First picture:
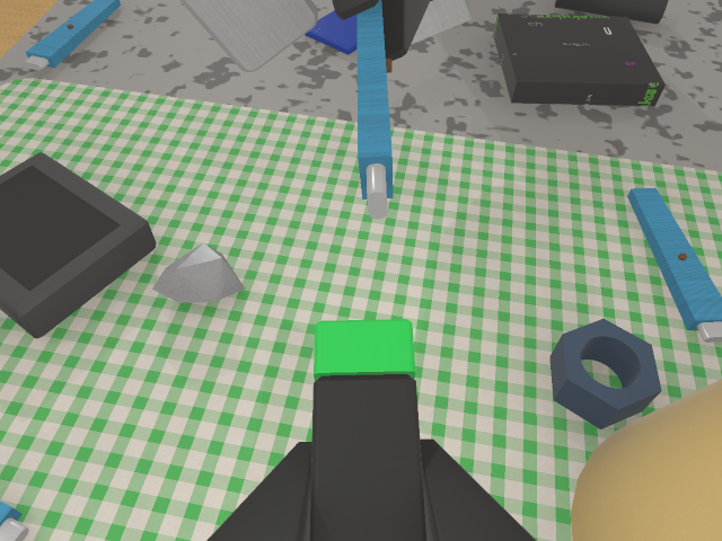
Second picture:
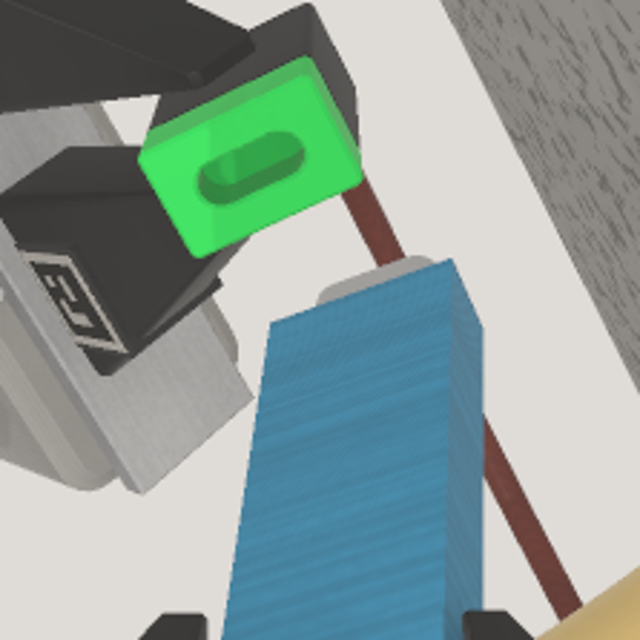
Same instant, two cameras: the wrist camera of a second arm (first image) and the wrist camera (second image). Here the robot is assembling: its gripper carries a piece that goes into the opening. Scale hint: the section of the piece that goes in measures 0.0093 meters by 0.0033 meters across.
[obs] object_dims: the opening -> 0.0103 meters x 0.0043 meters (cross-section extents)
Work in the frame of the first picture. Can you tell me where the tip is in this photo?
[377, 206]

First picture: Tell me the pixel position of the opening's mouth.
[364, 346]

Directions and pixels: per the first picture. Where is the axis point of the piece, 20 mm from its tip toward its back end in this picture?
[373, 113]

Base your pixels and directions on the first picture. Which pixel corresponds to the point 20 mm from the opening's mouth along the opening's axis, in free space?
[361, 219]

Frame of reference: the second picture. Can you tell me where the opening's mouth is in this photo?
[250, 170]

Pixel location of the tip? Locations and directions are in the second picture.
[379, 288]

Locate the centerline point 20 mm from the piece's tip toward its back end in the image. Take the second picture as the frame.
[367, 445]

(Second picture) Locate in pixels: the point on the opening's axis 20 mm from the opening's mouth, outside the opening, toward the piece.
[238, 260]

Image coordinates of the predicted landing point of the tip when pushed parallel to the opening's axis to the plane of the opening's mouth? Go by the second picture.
[366, 148]

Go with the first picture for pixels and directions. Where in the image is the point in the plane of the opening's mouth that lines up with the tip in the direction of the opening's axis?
[383, 372]

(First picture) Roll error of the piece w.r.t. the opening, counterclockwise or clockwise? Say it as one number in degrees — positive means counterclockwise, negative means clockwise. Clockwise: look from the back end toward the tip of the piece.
-3

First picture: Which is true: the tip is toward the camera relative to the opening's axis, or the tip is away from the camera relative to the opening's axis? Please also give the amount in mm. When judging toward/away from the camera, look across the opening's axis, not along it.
10.3 mm away

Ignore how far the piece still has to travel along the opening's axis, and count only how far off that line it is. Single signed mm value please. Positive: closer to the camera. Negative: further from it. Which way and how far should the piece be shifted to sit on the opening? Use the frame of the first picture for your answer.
10.3

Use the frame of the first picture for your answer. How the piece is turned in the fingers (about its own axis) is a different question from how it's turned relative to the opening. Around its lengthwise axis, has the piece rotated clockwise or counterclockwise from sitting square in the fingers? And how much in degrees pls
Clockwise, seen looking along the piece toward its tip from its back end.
23° counterclockwise

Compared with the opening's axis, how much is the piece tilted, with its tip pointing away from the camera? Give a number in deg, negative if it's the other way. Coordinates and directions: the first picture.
4

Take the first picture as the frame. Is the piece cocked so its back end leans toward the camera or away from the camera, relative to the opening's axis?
Toward

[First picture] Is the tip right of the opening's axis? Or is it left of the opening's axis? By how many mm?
2.6 mm right

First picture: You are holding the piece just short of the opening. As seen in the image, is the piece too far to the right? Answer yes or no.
Yes

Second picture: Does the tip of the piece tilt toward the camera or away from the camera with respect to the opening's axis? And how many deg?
2° toward

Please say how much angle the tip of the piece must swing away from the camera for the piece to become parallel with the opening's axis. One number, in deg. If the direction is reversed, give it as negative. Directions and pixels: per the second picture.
2
